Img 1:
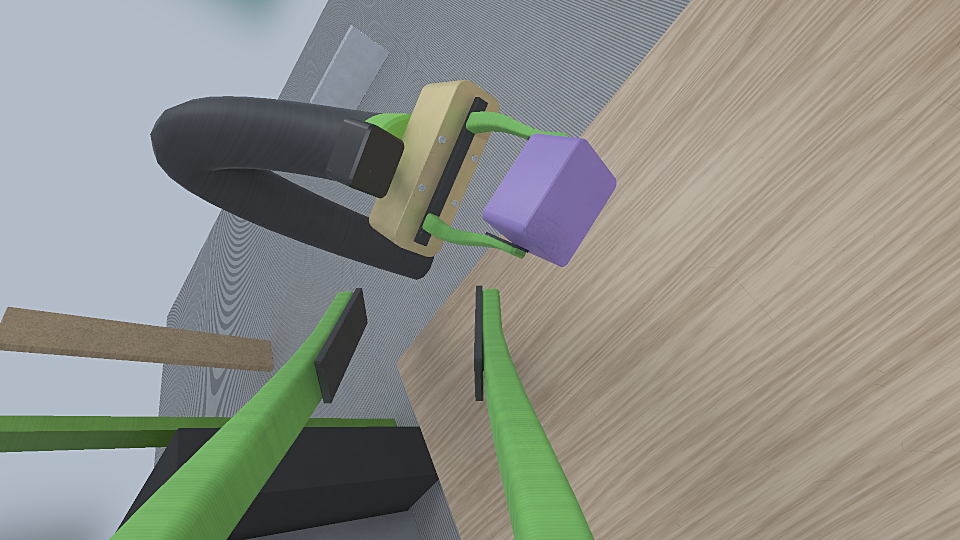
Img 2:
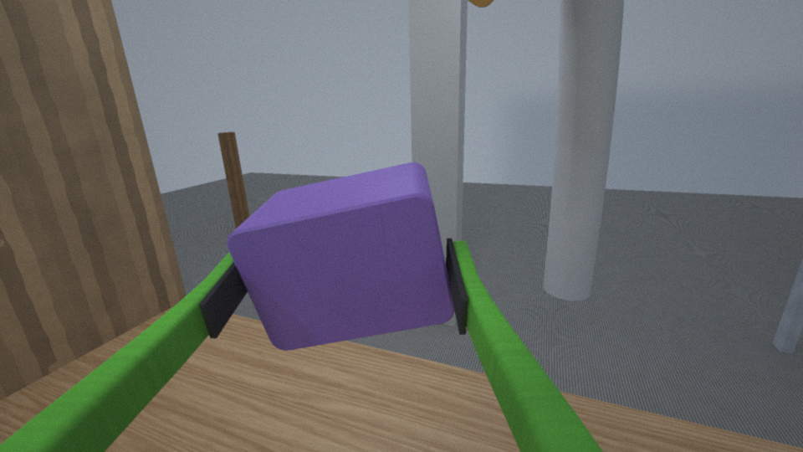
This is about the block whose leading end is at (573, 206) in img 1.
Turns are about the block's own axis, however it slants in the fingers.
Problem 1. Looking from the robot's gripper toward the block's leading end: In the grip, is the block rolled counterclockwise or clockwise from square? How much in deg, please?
Counterclockwise, 11°
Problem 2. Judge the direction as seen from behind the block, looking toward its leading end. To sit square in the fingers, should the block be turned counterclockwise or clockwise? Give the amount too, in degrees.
Clockwise, 11°
